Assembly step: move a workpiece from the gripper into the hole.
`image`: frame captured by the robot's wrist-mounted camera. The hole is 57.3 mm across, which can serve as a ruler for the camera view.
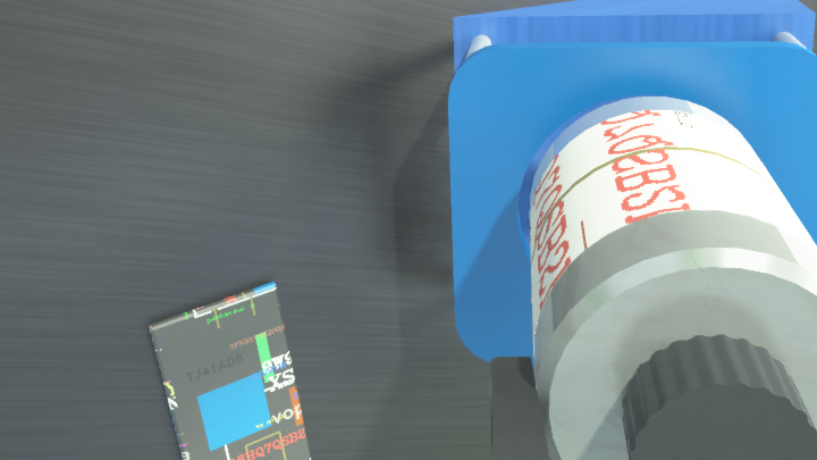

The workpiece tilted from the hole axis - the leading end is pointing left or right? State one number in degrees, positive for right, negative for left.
-2

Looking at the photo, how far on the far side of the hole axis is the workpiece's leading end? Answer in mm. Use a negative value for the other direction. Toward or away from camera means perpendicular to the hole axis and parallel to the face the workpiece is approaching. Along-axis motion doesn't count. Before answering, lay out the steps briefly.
Leading end at [645, 204], hole at [642, 215]
Gap along the axis ≈ 8.5 mm
Pushed straight in, it lands at [642, 190]
Its miss has a component of 24.8 px towards the camera
Scale that way ≈ 4.09 px/mm
Offset = 24.8 / 4.09 = 6.1 mm
So: -6.1

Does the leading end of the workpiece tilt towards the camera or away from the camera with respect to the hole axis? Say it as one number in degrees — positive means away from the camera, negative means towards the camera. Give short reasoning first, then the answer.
If it were straight, the workpiece would be seen about 22° from end-on
It's seen about 25° from end-on
Its rear end leans 25 - 22 = 3° away from the camera, so its leading end points towards the camera
So: -3
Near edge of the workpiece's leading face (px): [623, 105]
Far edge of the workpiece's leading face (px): [666, 295]
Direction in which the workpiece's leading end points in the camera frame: [0.07, -0.33, 0.94]
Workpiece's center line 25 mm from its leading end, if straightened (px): [656, 251]
